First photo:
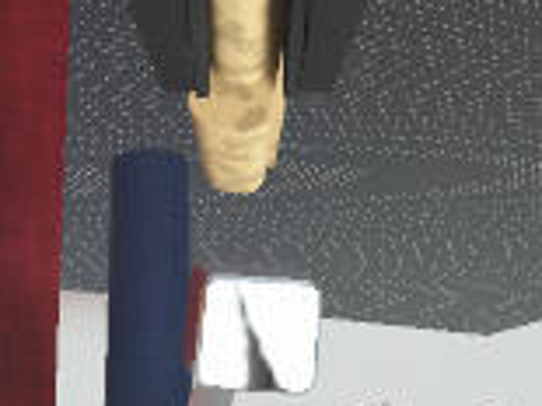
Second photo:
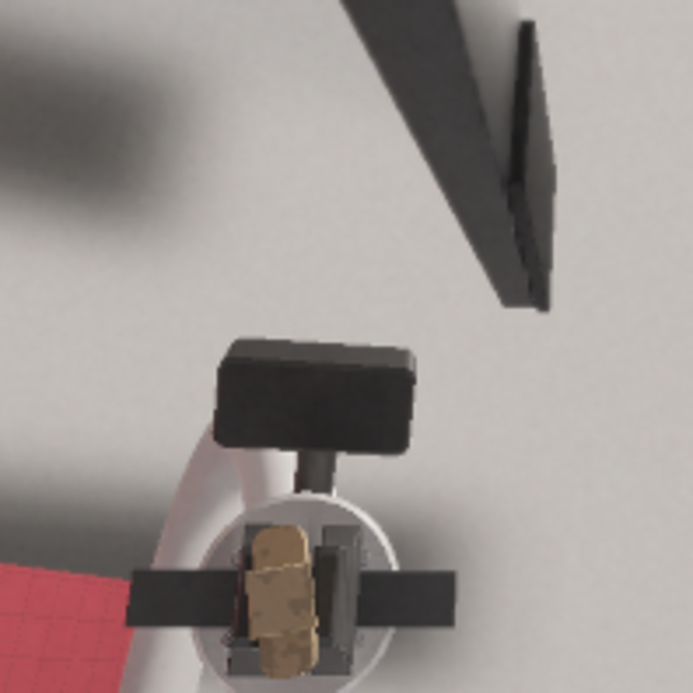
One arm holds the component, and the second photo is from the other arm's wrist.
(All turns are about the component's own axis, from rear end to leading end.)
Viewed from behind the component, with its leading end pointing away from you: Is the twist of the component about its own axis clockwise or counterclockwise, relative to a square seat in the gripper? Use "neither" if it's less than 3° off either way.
Clockwise
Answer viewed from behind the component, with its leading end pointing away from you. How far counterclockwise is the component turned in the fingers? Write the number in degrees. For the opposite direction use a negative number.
-10.6
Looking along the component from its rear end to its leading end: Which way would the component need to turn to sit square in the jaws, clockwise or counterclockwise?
Counterclockwise
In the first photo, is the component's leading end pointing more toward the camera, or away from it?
Away
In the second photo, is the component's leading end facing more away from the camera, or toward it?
Toward
